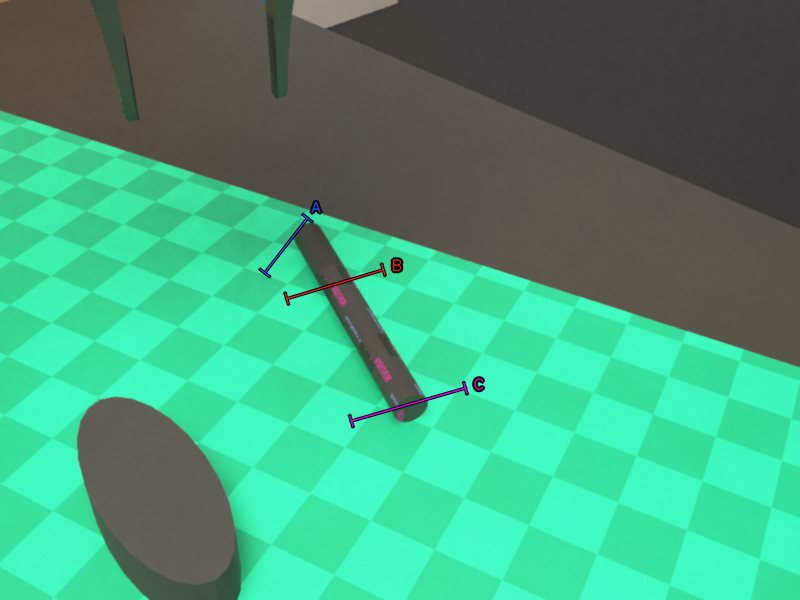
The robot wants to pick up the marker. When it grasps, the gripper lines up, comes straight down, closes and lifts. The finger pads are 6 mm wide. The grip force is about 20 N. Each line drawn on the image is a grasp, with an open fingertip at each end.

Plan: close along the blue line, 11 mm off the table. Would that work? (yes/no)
no

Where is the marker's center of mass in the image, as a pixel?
(353, 311)
